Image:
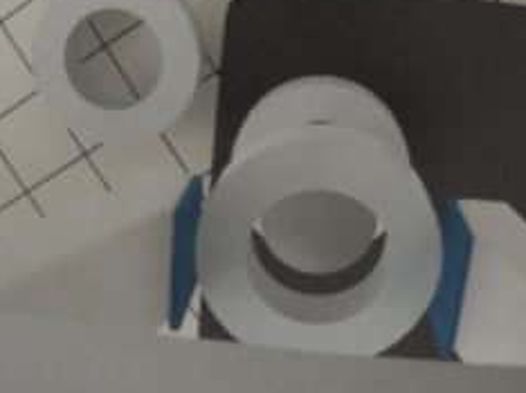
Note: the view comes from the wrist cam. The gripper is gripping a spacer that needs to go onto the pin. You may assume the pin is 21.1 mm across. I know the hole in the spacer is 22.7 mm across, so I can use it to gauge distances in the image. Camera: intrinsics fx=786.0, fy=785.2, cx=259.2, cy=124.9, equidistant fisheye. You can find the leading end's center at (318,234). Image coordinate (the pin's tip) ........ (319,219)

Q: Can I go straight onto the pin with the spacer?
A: Yes. It's lined up and straight, so slide it straight on.
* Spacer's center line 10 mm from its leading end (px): (318,257)
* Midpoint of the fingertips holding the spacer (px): (319,243)
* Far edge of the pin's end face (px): (317,273)
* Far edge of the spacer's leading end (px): (315,336)
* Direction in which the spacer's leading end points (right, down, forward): [0.08, -0.21, 0.97]
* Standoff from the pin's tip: 8.2 mm
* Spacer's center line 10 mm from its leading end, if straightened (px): (318,257)
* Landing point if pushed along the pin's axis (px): (319,218)
